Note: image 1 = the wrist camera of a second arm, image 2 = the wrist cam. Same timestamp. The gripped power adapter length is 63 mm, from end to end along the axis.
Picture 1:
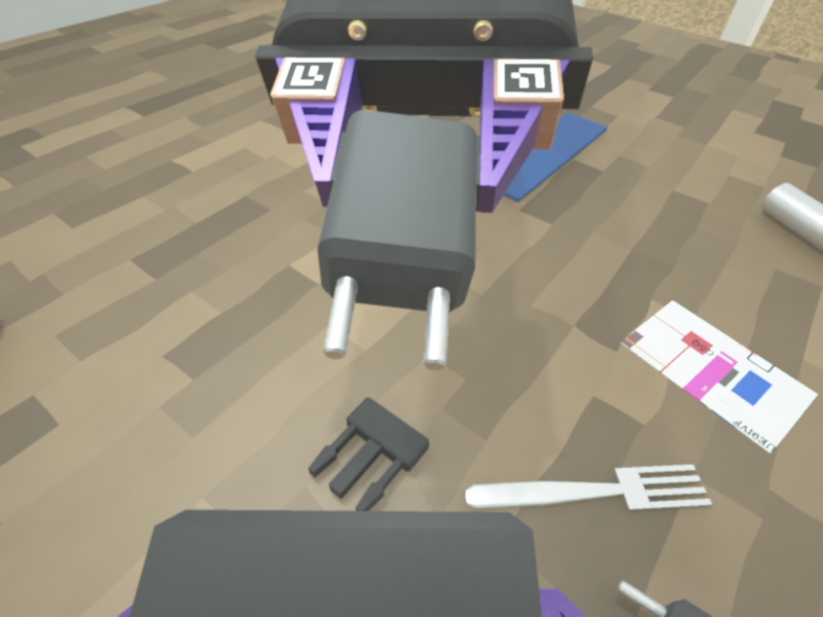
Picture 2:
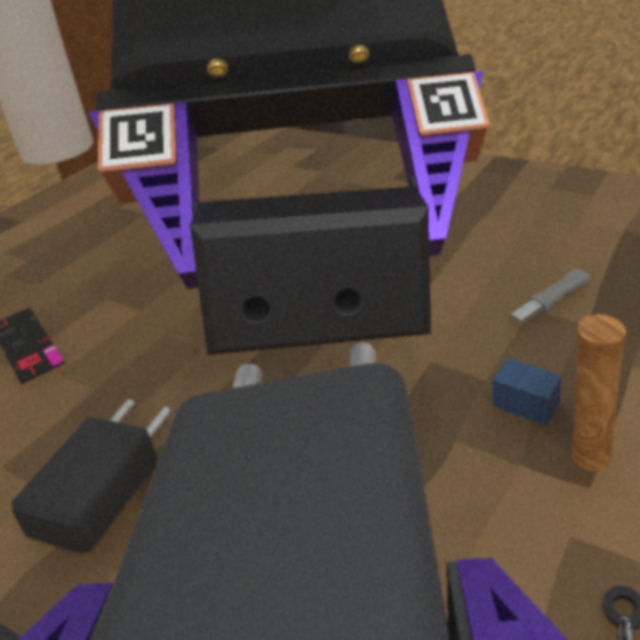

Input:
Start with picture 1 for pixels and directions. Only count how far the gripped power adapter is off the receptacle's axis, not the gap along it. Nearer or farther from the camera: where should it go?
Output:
farther
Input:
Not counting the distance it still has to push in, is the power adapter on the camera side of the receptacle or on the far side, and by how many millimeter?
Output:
On the camera side, 3.1 mm.
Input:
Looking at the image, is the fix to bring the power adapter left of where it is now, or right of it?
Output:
The fix is to bring it right.
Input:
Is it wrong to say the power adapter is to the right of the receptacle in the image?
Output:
Yes
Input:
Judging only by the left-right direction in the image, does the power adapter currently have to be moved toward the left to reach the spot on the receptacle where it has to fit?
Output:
No
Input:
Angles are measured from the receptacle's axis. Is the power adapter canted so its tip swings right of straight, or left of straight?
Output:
Left
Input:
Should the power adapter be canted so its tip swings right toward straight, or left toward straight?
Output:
Right
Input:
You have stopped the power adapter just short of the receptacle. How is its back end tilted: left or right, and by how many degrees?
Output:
Right, 4°
